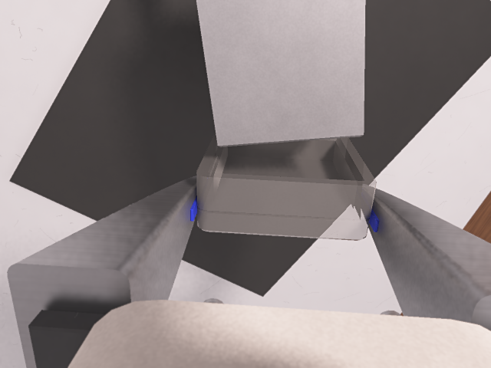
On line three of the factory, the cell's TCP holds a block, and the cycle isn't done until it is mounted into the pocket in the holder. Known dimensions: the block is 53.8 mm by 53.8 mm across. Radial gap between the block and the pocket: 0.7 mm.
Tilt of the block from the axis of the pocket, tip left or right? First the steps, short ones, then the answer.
Tip at x=288, y=123
30 mm back along its center line: x=284, y=50
If it were straight, that would be at x=294, y=50
The difference has a component of 10.8 px left
At about 2.49 px/mm, that's 10.8 / 2.49 = 4.3 mm
Its rear end leans asin(4.3 / 30) = 8° that way, so its tip points right
=> Right
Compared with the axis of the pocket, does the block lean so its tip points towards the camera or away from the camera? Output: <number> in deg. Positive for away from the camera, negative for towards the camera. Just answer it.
1
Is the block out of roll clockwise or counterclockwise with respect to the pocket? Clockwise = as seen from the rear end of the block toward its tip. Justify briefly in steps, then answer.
Across its tip, its midline runs from x=230, y=128 to x=350, y=118
Matched to the pocket, that would run from x=229, y=128 to x=350, y=117
So it's rolled about 2° clockwise
=> Clockwise
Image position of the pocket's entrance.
x=283, y=151
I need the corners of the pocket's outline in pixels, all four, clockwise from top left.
x=228, y=131, x=335, y=137, x=358, y=178, x=213, y=170
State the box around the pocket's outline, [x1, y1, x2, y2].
[213, 131, 358, 178]
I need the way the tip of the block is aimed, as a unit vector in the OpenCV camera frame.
[0.11, 0.91, 0.40]
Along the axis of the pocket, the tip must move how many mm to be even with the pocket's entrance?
13.0 mm
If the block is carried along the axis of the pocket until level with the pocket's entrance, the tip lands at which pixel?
x=286, y=151
